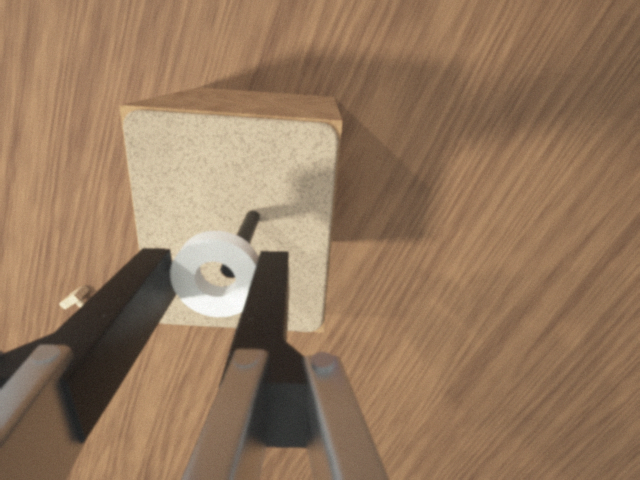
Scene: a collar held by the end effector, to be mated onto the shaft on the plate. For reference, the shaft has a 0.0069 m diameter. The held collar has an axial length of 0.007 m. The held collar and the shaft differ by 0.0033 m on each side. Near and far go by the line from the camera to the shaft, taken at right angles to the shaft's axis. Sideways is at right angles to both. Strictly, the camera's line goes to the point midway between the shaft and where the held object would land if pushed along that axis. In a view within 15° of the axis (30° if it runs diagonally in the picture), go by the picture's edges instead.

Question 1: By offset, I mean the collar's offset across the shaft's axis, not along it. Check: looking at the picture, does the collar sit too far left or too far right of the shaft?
Too far left
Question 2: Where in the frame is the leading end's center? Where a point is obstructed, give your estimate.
(220, 269)
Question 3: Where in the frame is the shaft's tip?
(229, 271)
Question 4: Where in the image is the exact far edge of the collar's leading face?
(205, 301)
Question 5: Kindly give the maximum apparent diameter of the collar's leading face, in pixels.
86 px
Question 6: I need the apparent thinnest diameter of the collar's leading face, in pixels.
72 px
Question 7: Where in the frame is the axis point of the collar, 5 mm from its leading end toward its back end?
(216, 276)
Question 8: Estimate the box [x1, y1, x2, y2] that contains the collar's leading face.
[177, 230, 262, 304]
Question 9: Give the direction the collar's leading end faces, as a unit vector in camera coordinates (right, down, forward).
[0.00, -0.41, 0.91]
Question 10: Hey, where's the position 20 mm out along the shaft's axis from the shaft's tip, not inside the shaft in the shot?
(215, 303)
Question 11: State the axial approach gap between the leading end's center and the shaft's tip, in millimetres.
2.6 mm
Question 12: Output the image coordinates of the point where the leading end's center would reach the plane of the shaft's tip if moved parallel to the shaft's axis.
(222, 265)
